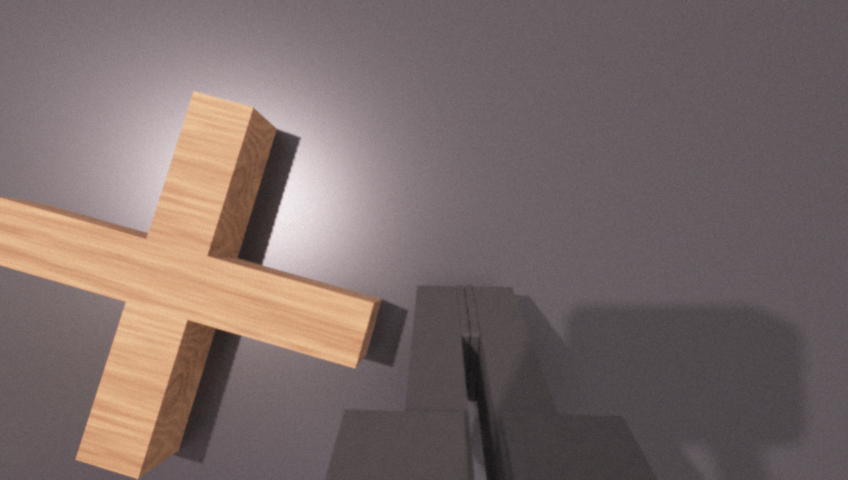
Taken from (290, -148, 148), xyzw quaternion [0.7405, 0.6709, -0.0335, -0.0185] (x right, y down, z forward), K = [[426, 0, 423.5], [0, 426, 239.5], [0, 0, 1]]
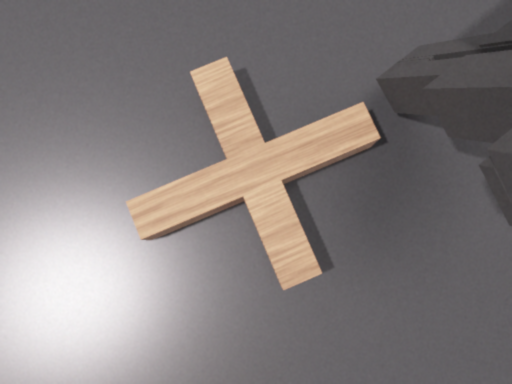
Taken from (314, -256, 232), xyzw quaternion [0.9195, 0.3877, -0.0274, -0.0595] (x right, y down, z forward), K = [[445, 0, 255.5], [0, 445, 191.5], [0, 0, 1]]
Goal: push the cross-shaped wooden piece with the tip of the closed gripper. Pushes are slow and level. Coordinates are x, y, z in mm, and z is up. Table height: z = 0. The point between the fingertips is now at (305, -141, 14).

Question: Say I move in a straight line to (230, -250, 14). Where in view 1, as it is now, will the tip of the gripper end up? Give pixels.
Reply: (109, 117)

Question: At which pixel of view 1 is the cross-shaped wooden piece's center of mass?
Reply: (185, 278)

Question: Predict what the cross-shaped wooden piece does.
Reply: It slides, and turns counterclockwise by about 55° (seen from above).
